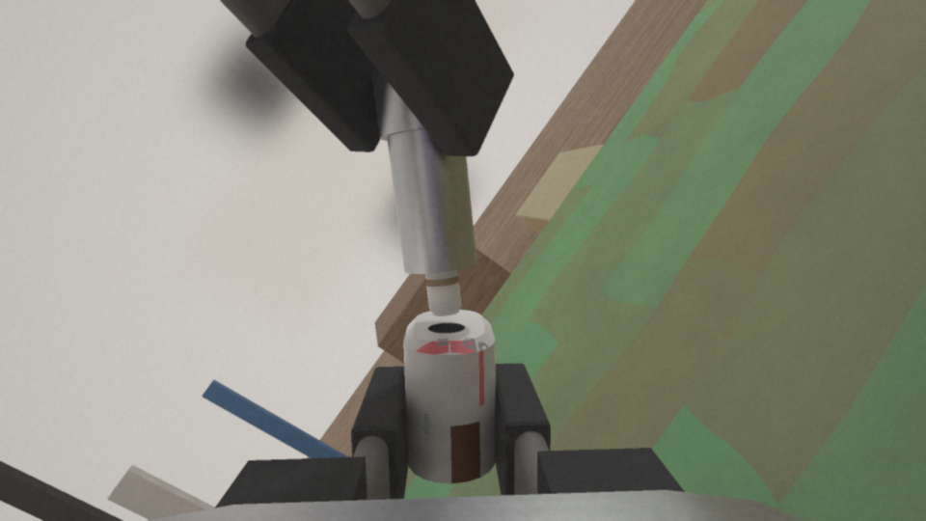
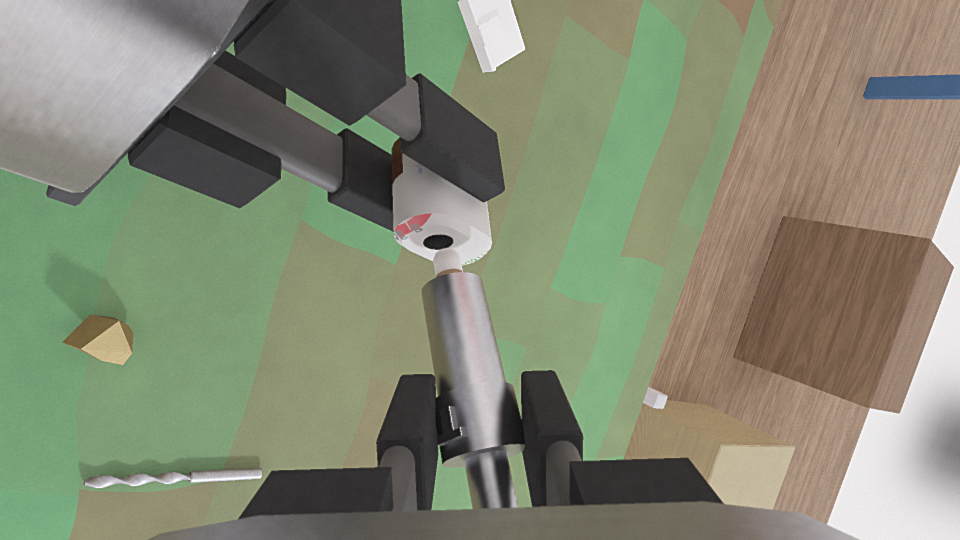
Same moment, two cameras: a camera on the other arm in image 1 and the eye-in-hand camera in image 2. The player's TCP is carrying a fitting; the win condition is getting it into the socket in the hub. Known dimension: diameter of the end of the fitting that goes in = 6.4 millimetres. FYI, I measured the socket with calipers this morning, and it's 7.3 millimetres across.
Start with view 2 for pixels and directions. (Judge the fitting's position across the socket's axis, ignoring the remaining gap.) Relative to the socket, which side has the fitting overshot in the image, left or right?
Right
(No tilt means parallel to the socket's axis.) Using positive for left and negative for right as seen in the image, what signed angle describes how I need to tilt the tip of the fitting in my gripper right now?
-6°
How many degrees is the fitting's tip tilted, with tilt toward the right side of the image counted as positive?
-6°
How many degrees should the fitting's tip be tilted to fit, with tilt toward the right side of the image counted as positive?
6°
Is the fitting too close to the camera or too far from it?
Too far
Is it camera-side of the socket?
No.
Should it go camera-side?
Yes.
